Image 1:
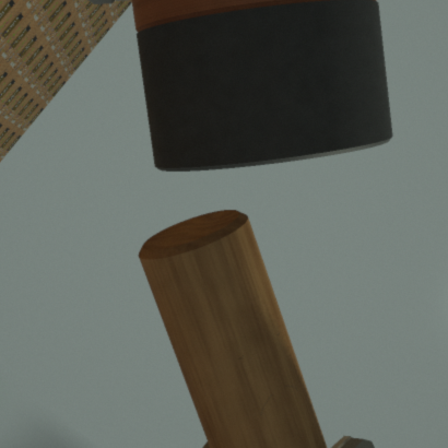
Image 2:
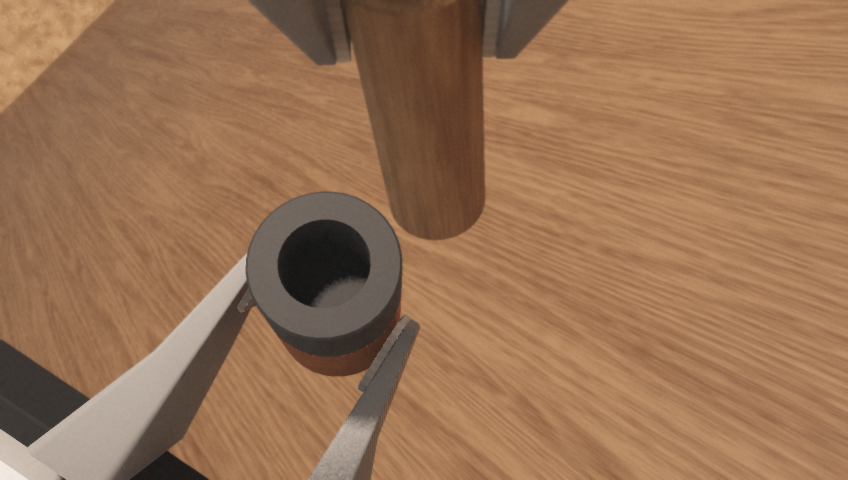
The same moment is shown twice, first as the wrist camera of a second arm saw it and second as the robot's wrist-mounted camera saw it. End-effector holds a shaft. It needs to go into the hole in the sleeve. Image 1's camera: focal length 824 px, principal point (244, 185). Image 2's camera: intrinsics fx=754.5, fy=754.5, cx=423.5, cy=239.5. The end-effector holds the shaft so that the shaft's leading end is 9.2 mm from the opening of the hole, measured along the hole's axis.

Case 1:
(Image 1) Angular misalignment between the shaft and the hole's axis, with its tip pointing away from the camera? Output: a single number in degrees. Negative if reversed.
-5
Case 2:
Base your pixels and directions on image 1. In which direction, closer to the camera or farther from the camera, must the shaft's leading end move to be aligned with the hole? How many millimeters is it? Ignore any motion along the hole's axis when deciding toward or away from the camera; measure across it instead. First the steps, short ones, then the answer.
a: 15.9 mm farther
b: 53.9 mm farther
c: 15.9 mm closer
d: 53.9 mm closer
Image 1: tip at (191, 229), hole at (273, 153)
Image 2: tip at (437, 201), hole at (324, 262)
Let g be the gap along the axis, d the offset away from image 1's camera, and s the offset to the right in image 1
s ≈ -10.4 mm
In image 1 it looks 8.1 mm out along the axis: 1.0 g - 0.07 d = 8.1
In image 2 it looks 18.9 mm across the axis (right is positive): 0.79 d - 0.61 s = 18.9
Solving: g = 9.2 mm, d = 15.9 mm
=> c
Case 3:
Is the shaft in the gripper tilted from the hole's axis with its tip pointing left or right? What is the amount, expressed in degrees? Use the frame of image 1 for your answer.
11 deg left
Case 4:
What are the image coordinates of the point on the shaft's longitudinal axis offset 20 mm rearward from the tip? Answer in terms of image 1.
(241, 370)
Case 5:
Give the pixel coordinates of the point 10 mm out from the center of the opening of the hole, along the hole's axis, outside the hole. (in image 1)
(284, 246)
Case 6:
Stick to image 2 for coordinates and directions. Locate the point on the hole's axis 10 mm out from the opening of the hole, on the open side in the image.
(318, 242)
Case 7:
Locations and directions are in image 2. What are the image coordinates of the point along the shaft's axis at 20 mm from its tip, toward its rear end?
(427, 118)
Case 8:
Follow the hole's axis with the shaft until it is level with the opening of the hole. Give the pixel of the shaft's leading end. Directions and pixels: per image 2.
(434, 222)
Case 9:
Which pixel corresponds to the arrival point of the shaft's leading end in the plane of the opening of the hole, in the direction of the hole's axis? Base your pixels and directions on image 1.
(181, 156)
